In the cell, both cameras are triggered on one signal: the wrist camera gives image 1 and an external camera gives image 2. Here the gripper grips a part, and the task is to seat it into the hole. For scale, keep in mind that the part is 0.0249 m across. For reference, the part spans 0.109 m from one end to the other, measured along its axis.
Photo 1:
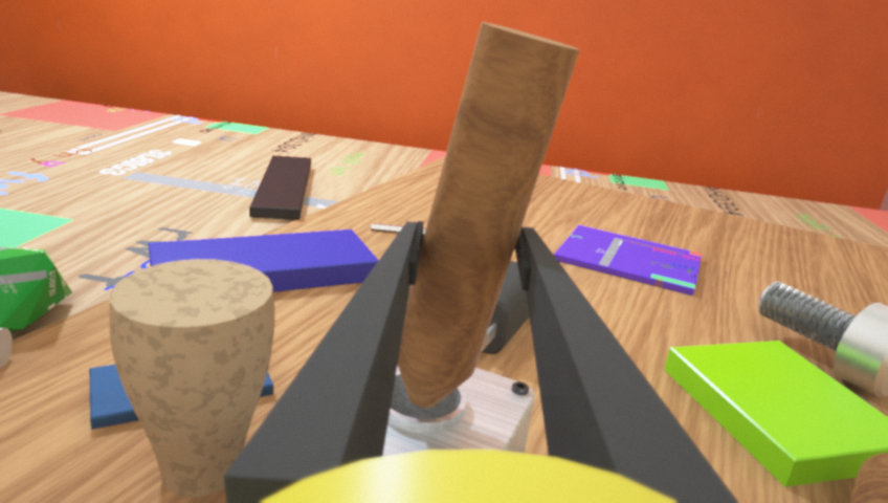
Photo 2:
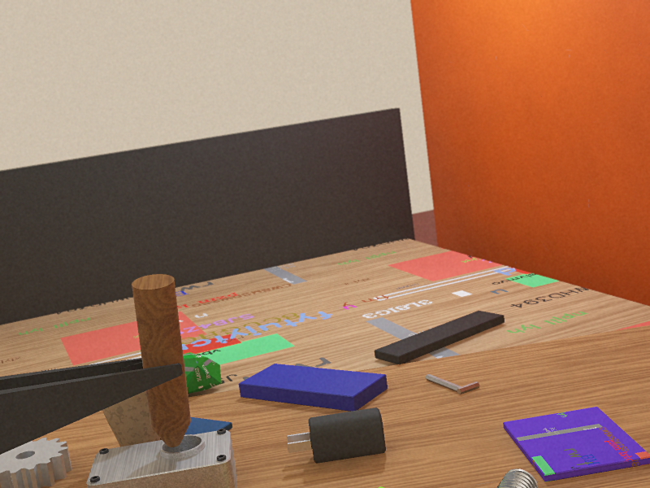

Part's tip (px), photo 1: (422, 398)
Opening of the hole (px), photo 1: (421, 394)
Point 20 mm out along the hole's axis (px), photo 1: (427, 338)
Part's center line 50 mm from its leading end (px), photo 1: (465, 252)
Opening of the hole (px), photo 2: (181, 443)
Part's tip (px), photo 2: (173, 443)
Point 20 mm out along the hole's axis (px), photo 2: (176, 414)
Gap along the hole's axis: 2.0 mm
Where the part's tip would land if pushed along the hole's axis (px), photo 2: (174, 446)
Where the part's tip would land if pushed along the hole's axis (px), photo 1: (421, 404)
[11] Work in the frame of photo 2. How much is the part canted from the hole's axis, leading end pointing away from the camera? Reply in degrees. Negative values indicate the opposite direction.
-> 9
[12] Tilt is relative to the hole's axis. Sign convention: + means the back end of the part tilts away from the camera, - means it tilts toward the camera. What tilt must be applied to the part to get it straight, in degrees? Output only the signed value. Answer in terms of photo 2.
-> +9
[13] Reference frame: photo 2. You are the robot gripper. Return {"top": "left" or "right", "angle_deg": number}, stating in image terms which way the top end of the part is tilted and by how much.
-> {"top": "right", "angle_deg": 2}
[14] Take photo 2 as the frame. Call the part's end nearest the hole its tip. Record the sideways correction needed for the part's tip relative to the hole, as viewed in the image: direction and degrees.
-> Right, 2°
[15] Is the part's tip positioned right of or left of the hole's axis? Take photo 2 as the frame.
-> Left
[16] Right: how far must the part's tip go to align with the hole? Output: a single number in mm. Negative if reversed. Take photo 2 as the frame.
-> 5.0
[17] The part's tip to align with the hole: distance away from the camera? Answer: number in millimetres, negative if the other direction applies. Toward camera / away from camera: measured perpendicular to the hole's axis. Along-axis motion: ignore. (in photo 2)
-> 1.7
